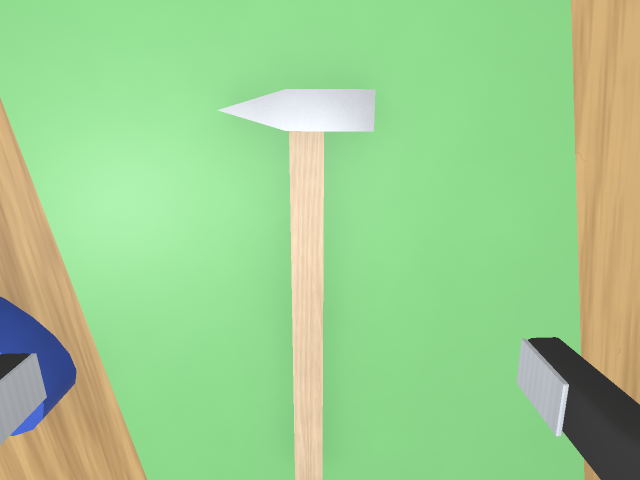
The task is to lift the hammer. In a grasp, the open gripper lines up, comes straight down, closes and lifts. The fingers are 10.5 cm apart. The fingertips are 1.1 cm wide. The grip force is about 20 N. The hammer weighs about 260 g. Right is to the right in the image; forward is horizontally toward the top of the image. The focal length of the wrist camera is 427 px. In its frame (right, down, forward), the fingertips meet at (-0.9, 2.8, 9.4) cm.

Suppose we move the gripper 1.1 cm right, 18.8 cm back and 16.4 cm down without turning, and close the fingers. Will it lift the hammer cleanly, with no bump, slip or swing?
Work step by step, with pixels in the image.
Open fingertips: (247, 471) and (395, 467)
Their height above the table: 0.5 cm
Way in: clear.
The fingers overlap it by 1.1 cm from their tips.
Width at the pads: 1.8 cm
Once gripped, the pads press on it head-on.
Weight: about 260 g
Center of mass: (311, 149), 22.3 cm horizontally from the middle of where it's gripped
That's more twist than the pads can resist.
Answer: No.

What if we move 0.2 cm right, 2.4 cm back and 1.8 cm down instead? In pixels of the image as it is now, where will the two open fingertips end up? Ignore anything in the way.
(104, 411) and (483, 400)

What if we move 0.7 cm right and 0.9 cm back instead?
(80, 411) and (544, 397)

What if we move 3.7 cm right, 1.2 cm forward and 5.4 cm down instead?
(245, 249) and (559, 239)
